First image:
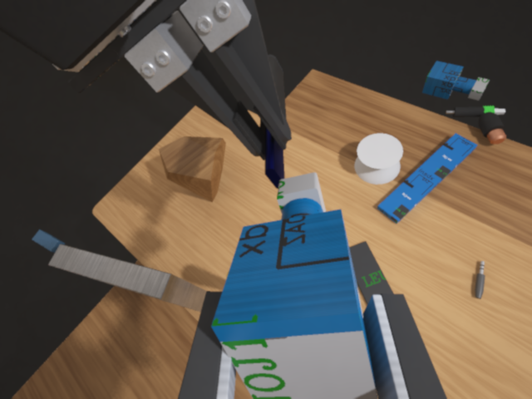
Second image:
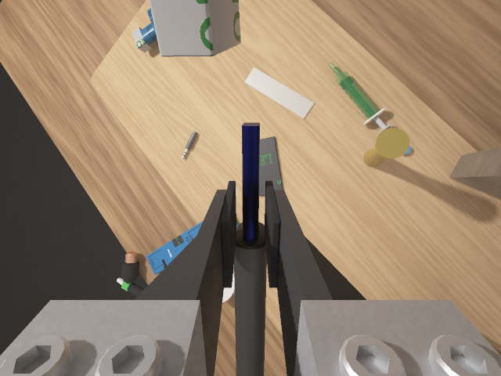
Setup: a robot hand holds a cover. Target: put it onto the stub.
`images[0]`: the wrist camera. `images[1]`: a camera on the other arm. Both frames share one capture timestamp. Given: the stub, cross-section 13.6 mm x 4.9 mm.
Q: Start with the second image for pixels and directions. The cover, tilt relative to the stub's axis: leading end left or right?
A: right

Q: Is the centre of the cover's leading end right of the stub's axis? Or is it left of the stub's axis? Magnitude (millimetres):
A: 12.6 mm left

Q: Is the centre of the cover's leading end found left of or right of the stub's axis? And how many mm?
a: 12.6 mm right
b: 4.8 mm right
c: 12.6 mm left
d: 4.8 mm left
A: c

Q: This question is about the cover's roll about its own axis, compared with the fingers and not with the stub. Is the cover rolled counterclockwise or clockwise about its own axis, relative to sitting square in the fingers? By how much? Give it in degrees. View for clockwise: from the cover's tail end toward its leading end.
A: 17 degrees counterclockwise

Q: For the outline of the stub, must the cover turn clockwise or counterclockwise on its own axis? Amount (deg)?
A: 13 degrees counterclockwise

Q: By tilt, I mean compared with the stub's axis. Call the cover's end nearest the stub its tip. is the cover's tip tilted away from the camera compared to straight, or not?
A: yes

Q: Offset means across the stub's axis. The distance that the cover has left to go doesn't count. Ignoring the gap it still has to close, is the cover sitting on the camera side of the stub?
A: No

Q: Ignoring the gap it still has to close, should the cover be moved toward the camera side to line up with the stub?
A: Yes

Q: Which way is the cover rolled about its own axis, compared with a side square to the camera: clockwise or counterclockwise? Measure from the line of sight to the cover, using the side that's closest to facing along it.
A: clockwise
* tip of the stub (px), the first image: (275, 179)
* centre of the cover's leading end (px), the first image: (304, 201)
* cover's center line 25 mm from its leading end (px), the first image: (303, 241)
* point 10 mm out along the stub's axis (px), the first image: (275, 195)
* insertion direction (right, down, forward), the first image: [0.01, -0.72, 0.69]
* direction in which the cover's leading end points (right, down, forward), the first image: [0.12, -0.51, 0.85]
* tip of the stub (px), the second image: (251, 124)
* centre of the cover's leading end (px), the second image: (204, 49)
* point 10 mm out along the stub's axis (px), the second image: (251, 87)
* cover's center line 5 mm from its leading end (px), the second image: (202, 27)
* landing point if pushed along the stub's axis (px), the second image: (208, 123)
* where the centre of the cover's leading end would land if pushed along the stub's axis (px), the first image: (300, 168)
